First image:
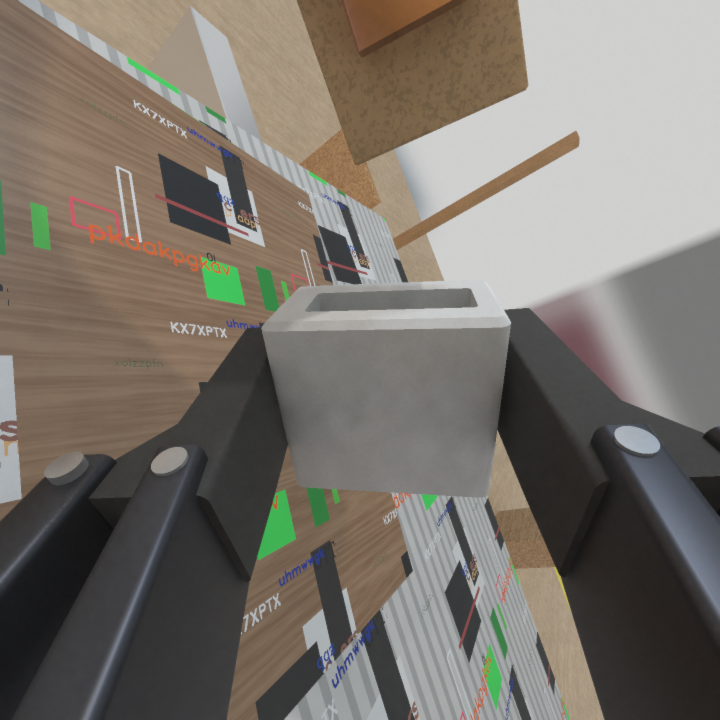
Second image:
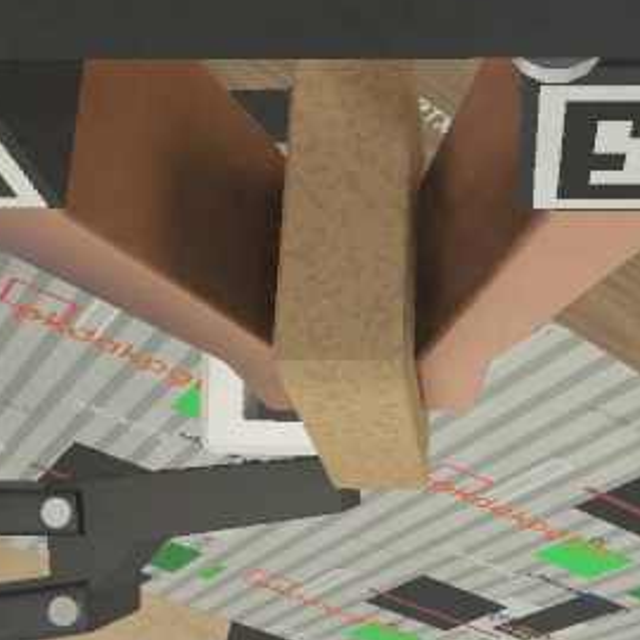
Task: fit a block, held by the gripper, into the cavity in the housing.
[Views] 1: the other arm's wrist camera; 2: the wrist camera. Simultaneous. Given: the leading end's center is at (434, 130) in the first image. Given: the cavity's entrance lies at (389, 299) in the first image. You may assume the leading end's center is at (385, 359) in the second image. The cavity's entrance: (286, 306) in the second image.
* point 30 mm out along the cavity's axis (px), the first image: (382, 131)
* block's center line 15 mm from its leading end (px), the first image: (412, 40)
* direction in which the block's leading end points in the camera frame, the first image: [0.37, 0.80, 0.47]
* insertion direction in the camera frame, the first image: [0.08, 0.88, 0.47]
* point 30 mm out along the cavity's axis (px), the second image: (265, 283)
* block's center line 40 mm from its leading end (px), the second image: (351, 218)
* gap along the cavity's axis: 30.5 mm
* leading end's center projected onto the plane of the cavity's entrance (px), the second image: (387, 370)
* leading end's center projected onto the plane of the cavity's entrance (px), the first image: (432, 277)
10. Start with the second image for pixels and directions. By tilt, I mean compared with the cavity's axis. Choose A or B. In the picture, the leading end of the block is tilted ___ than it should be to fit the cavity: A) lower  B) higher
A
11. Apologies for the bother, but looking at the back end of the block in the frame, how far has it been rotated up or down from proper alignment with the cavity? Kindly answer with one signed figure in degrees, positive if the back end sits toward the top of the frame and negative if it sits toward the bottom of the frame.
+16.5°
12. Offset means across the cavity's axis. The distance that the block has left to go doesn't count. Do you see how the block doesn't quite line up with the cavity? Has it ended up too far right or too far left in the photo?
It's ended up too far right.
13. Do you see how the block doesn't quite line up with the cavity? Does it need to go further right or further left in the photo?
It needs to go further left.
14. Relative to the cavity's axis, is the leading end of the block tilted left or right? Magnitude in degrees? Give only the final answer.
right, 4.3 degrees
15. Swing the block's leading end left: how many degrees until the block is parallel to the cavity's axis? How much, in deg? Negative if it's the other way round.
4.3
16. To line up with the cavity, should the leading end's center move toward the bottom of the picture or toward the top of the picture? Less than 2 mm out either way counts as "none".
up
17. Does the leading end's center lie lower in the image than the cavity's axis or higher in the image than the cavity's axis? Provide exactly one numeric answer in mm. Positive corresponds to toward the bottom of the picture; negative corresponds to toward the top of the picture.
9.6
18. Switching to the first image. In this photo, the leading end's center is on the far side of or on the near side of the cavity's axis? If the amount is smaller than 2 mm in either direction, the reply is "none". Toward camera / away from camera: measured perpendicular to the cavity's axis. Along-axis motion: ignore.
far side
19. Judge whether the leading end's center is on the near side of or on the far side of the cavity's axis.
far side
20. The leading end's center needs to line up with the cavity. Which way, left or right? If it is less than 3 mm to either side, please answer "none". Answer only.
left
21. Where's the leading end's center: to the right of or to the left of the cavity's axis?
right
